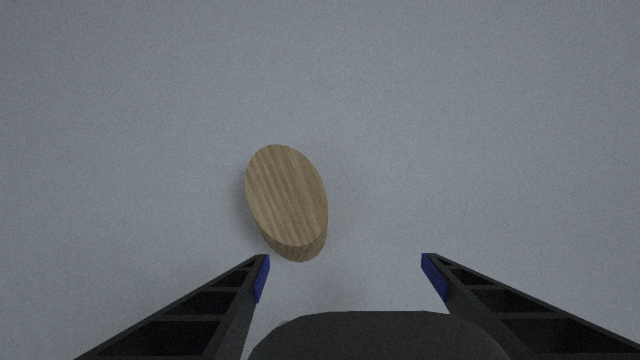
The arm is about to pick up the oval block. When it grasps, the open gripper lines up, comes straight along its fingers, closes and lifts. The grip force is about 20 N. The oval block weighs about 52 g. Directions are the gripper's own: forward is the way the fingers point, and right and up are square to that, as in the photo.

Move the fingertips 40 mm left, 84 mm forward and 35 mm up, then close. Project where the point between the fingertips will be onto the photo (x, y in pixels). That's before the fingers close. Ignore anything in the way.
(276, 159)

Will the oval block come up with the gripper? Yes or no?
No
